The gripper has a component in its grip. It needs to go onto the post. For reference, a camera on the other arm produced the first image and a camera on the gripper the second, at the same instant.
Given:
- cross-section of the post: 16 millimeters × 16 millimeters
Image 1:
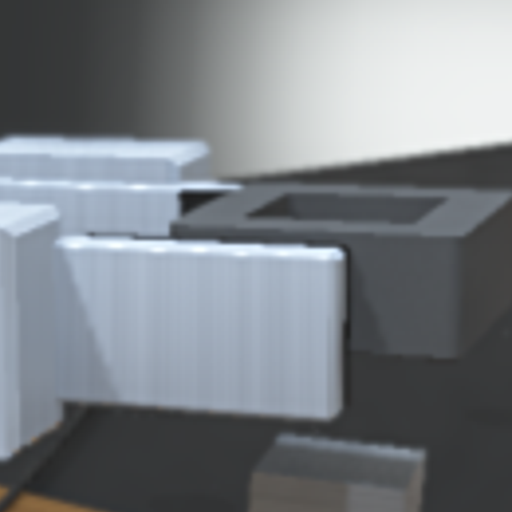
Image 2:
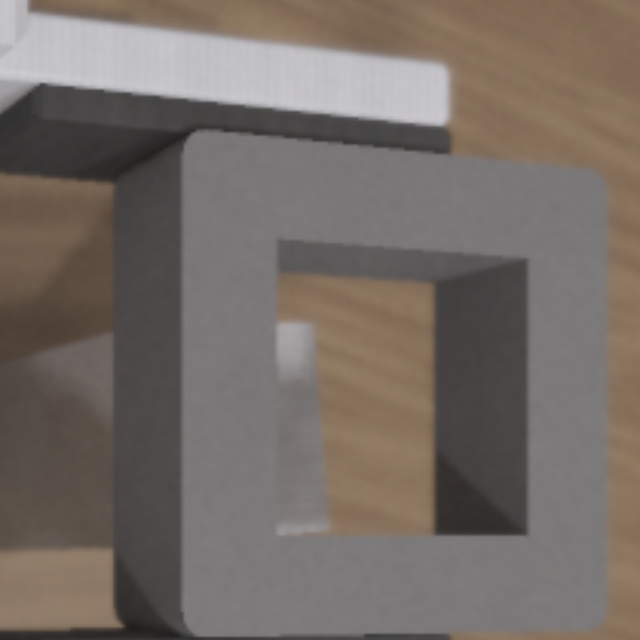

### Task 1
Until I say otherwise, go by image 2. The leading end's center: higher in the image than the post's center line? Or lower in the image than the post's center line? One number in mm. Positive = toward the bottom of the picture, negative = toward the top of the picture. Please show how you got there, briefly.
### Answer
Leading end at (319, 406), post at (229, 432)
Gap along the axis ≈ 15.0 mm
Pushed straight on, it lands at (220, 422)
Its miss has a component of 11.1 px toward the top of the picture
Scale that way ≈ 13.41 px/mm
Offset = 11.1 / 13.41 = 0.8 mm
So: -0.8

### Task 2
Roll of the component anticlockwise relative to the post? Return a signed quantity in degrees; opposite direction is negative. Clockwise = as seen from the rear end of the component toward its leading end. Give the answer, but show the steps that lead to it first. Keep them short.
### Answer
Across its leading end, its midline runs from (319, 185) to (319, 627)
Matched to the post, that would run from (302, 185) to (336, 626)
So it's rolled about 5° clockwise
So: -5

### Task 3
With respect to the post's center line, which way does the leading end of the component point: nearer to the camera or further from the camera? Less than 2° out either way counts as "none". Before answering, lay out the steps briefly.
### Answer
If it were straight, the component would be seen about 30° from end-on
It's seen about 26° from end-on
Its rear end leans 30 - 26 = 4° nearer to the camera, so its leading end points further from the camera
So: further
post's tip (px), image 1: (340, 461)
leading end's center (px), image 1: (346, 322)
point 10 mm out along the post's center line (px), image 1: (347, 371)
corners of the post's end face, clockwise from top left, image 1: (280, 434), (425, 451), (405, 491), (251, 471)
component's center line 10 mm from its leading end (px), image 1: (347, 229)
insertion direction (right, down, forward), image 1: [-0.04, 0.97, 0.25]
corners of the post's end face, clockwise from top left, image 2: (123, 328), (313, 322), (329, 530), (141, 547)
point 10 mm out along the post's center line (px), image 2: (293, 422)
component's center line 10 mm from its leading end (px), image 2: (389, 395)
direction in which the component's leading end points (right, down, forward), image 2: [-0.41, 0.00, 0.91]
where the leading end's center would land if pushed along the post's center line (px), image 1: (335, 458)
